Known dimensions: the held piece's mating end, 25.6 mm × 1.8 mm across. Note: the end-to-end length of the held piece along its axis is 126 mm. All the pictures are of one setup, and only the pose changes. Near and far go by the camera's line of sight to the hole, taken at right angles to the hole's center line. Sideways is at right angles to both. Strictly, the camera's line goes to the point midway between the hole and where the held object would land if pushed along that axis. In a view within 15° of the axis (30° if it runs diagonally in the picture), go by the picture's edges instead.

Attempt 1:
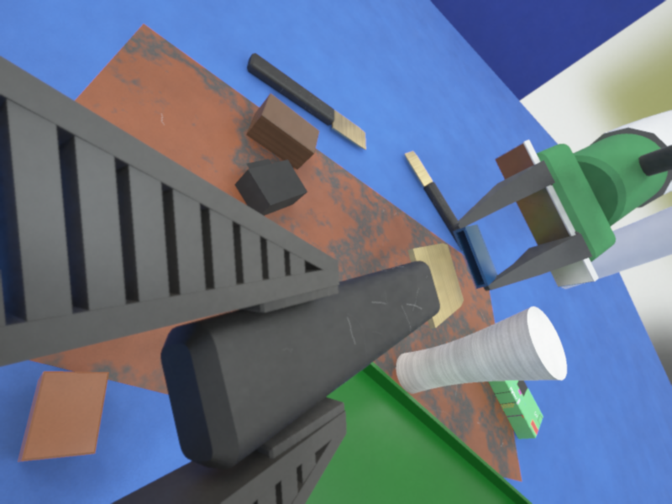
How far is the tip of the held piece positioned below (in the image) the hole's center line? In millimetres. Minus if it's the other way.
2

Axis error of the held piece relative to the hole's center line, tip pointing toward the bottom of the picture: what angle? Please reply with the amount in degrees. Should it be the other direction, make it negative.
2.0

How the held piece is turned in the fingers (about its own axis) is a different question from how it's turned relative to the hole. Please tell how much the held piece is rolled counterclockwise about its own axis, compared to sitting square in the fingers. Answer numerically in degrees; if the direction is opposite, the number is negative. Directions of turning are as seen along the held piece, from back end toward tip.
14.0
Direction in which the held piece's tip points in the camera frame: [0.53, -0.07, 0.85]

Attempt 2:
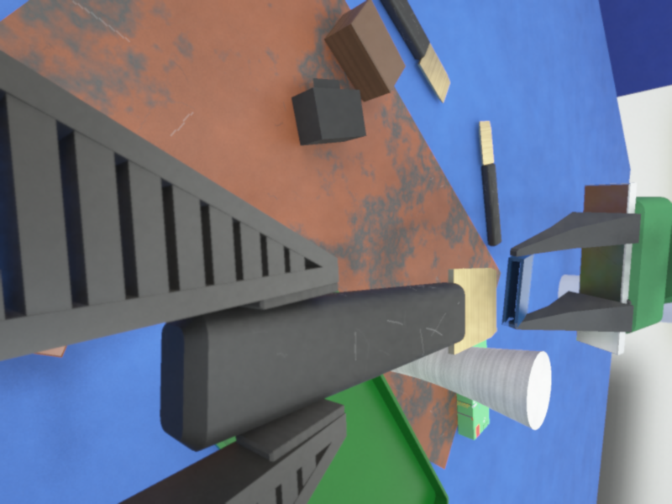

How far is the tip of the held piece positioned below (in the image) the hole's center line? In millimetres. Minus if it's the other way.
0

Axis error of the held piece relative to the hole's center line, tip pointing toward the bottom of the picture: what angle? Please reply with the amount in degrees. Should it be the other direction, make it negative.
5.3

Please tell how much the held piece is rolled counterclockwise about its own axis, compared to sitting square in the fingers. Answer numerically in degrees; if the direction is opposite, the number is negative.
0.2
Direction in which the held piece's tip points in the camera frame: [0.65, 0.02, 0.76]

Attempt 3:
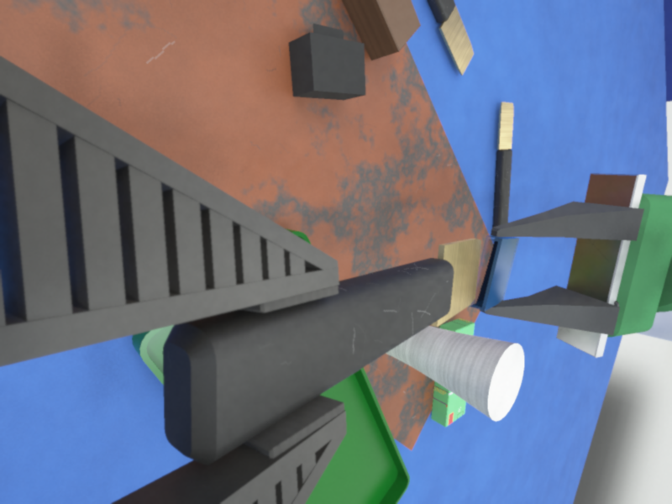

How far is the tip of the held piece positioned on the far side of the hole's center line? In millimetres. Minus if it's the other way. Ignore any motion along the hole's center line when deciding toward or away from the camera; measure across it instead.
1

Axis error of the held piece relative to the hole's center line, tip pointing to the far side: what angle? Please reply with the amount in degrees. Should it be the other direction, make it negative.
1.0

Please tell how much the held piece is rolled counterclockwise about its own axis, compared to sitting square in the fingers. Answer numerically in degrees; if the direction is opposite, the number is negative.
-8.0
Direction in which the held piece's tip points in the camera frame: [0.60, -0.09, 0.80]

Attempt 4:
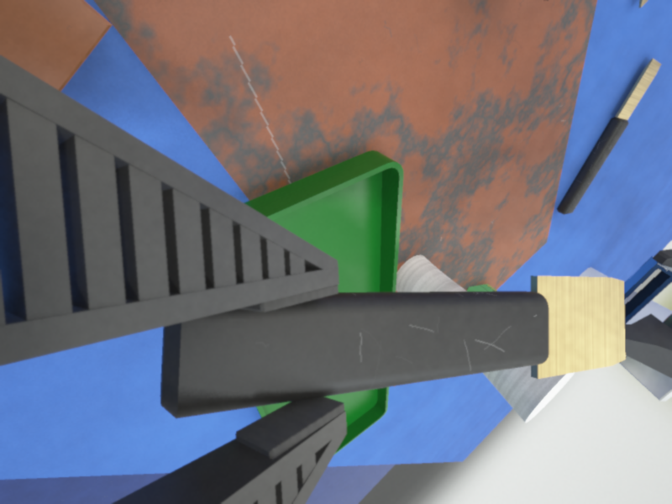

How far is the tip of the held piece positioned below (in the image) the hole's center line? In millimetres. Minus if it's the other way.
3

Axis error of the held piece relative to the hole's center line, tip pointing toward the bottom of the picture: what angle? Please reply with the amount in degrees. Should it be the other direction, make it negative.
4.8

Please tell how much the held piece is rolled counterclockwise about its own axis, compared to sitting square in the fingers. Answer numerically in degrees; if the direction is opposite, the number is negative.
3.2
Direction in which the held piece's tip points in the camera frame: [0.89, 0.04, 0.45]

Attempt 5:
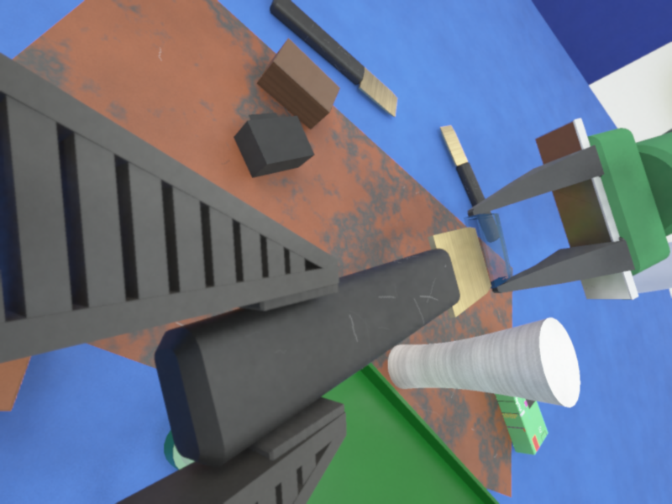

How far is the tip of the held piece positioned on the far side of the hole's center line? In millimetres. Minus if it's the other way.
-1

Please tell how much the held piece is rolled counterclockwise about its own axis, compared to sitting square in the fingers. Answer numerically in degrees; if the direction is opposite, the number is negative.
12.2
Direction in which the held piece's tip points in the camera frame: [0.61, -0.13, 0.78]

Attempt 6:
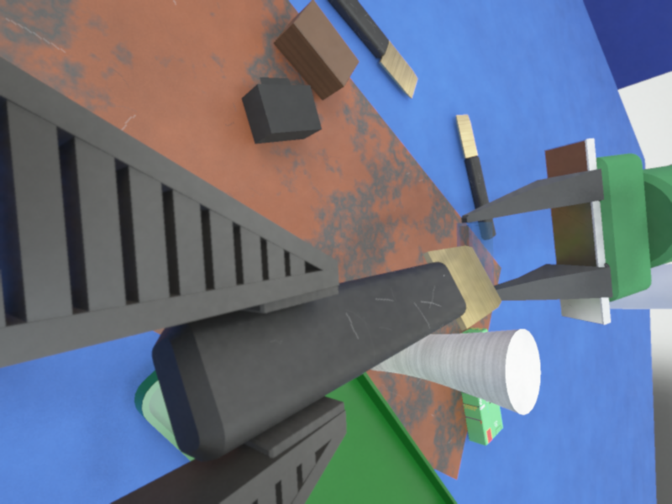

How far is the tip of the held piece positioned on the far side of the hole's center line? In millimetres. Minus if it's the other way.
-6

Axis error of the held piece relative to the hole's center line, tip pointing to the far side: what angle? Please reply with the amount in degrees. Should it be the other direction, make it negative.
0.0

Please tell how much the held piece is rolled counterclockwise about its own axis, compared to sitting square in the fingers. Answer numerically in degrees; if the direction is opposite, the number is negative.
26.6
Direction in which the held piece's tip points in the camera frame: [0.62, -0.07, 0.78]

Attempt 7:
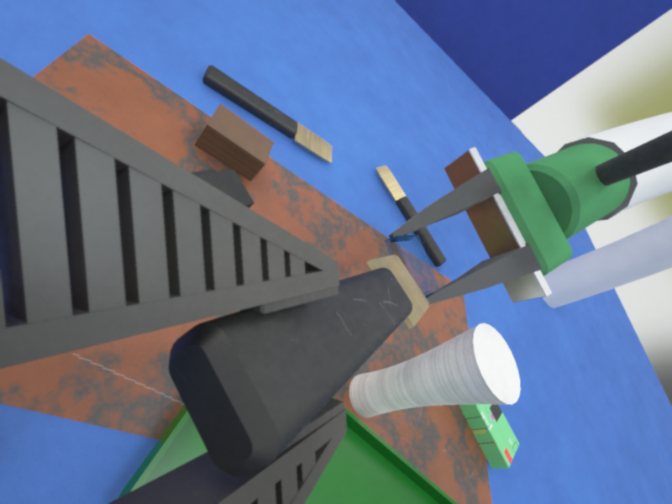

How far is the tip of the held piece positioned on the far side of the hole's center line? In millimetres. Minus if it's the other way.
-4

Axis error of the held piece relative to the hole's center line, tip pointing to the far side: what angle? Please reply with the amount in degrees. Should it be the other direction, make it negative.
10.8

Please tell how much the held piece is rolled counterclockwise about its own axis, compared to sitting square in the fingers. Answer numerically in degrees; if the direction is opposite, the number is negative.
31.7
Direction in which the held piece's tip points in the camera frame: [0.37, -0.04, 0.93]

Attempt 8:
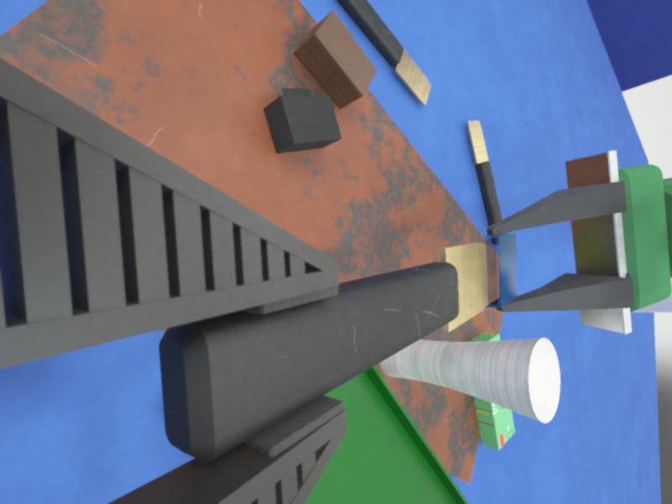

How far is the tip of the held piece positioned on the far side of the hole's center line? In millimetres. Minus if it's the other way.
0

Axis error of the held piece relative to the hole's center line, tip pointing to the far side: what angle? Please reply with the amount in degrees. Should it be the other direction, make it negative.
0.0

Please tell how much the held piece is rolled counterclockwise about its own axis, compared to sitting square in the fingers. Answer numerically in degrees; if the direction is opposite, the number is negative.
0.0
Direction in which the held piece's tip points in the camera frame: [0.62, -0.07, 0.78]
